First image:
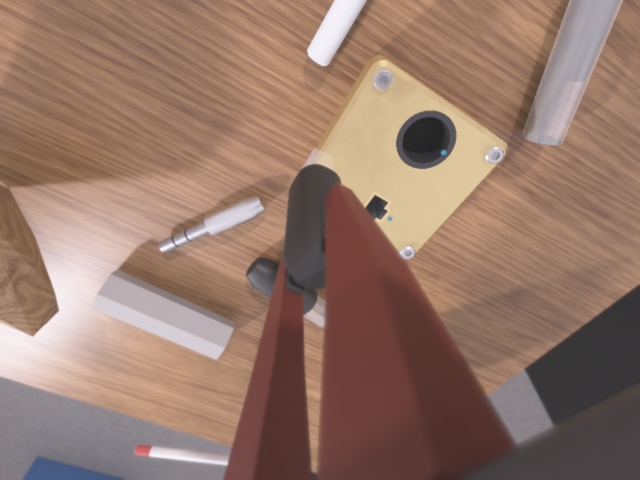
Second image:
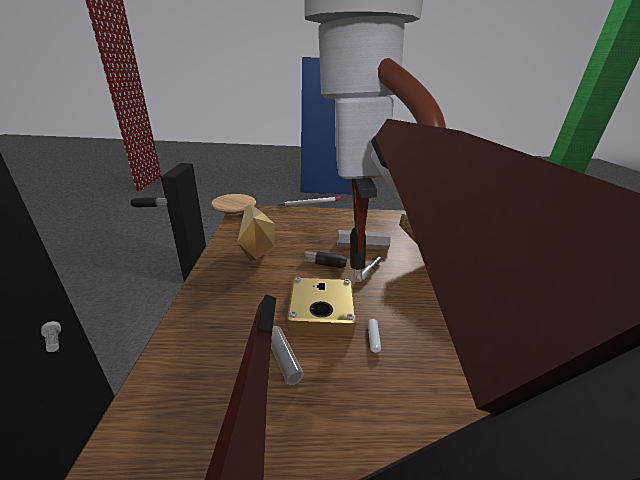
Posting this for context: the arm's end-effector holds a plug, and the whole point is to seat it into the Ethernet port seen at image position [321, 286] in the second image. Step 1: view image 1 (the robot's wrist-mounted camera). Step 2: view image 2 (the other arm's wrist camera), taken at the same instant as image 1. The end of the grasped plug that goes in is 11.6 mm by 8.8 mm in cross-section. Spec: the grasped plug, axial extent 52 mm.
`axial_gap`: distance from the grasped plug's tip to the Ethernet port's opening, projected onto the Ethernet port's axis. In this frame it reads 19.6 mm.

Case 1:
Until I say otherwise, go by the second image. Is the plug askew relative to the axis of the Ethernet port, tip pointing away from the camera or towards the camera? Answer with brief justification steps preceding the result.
Tip at [357, 278]
20 mm back along its center line: [357, 260]
If it were straight, that would be at [359, 261]
The difference has a component of 0.4 px away from the camera
At about 0.58 px/mm, that's 0.4 / 0.58 = 0.7 mm
Its back end leans asin(0.7 / 20) = 2° that way, so its tip points towards the camera
Final answer: towards
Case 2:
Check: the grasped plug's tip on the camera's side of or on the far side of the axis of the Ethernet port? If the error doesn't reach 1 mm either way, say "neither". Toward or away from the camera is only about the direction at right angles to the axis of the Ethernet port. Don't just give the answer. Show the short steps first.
The second image: tip at [357, 278], Ethernet port at [321, 286]
The first image: tip at [314, 165], Ethernet port at [373, 209]
Let g be the gap along the axis, d the offset away from the second image's camera, and s the offset to the right in the second image
s ≈ 34.6 mm
In the second image it looks 9.3 mm out along the axis: 0.79 g + 0.61 d - 0.04 s = 9.3
In the first image it looks -16.7 mm across the axis (right is positive): -0.76 d - 0.65 s = -16.7
Solving: g = 19.4 mm, d = -7.6 mm
Final answer: camera's side
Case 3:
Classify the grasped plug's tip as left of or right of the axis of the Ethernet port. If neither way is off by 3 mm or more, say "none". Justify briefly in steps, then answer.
Tip at [357, 278], Ethernet port at [321, 286]
Gap along the axis ≈ 19.6 mm
Pushed straight in, it lands at [355, 294]
Its miss has a component of 34.4 px right
Scale that way ≈ 0.99 px/mm
Offset = 34.4 / 0.99 = 34.7 mm
Final answer: right
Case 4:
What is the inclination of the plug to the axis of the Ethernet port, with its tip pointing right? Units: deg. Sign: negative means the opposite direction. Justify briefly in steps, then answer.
Tip at [357, 278]
20 mm back along its center line: [357, 260]
If it were straight, that would be at [359, 261]
The difference has a component of 2.1 px left
At about 1.08 px/mm, that's 2.1 / 1.08 = 1.9 mm
Its back end leans asin(1.9 / 20) = 5° that way, so its tip points right
Final answer: 5
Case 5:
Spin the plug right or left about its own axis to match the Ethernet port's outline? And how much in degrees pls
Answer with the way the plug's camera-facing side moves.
0°
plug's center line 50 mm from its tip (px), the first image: [316, 265]
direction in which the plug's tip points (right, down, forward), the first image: [-0.02, -0.61, 0.79]
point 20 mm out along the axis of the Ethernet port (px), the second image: [322, 270]
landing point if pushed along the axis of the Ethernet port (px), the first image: [317, 146]
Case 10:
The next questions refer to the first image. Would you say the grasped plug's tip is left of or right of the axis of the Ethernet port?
left
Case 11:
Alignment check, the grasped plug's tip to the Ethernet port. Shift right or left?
right
